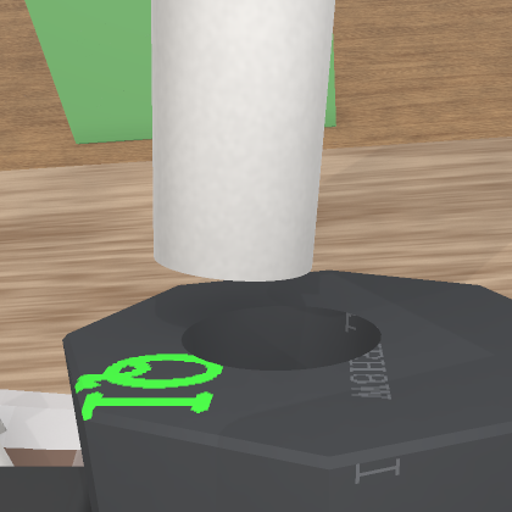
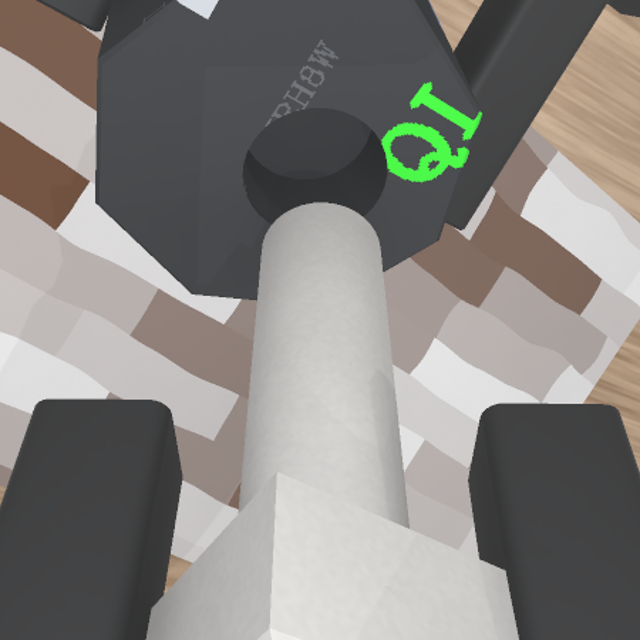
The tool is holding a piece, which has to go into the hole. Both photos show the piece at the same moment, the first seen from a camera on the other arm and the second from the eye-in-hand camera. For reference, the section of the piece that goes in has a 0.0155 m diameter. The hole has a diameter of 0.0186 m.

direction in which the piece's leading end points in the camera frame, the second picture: [0.00, -0.64, 0.76]
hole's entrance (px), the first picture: (282, 334)
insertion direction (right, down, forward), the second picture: [-0.08, -0.68, 0.73]
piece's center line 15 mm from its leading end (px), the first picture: (240, 93)
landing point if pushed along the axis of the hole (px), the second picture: (317, 231)

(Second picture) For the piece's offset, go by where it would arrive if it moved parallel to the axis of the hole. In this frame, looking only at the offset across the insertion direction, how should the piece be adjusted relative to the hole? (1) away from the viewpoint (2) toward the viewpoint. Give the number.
2

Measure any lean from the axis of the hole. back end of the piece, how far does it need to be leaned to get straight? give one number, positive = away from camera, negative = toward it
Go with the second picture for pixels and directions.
+3.5°

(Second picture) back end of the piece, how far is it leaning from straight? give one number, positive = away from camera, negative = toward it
-3.5°
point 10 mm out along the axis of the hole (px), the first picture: (278, 224)
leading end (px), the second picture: (321, 254)
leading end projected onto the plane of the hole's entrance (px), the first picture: (237, 311)

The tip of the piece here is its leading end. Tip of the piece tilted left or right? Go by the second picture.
Right

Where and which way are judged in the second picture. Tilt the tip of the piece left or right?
Left
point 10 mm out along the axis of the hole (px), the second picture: (322, 219)
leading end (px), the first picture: (234, 260)
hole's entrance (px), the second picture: (315, 175)

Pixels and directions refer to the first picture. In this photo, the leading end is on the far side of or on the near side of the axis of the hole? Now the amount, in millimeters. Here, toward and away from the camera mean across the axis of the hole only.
8 mm to the far side
